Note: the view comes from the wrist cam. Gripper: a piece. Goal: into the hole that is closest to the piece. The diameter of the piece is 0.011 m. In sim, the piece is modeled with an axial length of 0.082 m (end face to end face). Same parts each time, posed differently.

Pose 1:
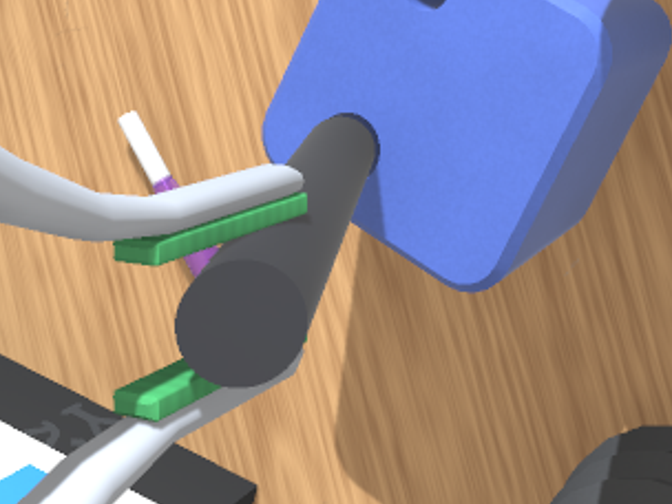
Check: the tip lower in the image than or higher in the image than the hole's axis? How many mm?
0.0 mm

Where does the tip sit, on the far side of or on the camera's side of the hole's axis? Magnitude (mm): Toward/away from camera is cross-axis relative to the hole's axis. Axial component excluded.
0.1 mm to the far side

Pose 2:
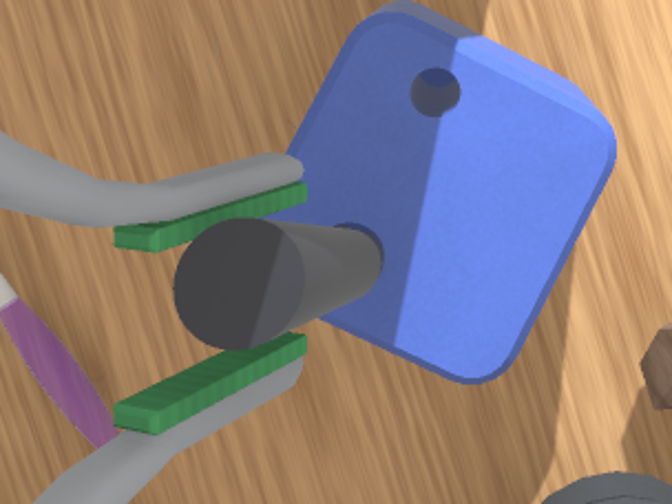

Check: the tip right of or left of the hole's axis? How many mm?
0.0 mm

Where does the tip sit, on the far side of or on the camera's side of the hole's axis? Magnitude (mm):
0.2 mm to the far side

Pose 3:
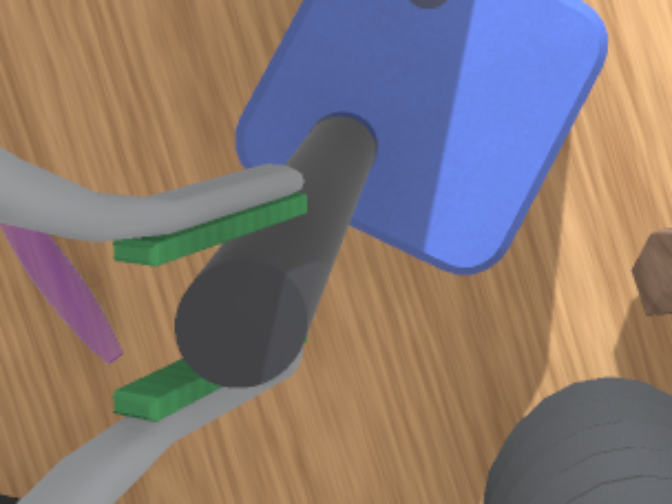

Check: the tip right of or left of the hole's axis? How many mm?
0.0 mm

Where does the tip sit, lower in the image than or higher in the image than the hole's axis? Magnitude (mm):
0.0 mm

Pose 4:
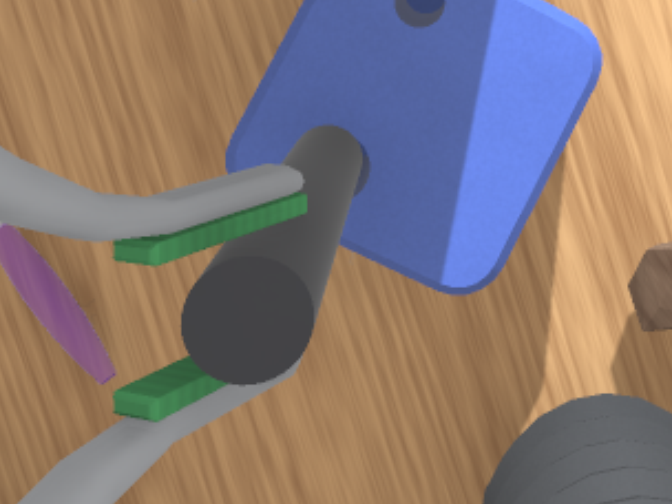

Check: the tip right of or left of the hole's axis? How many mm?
0.8 mm left

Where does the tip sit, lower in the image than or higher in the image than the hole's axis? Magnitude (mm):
1.7 mm higher
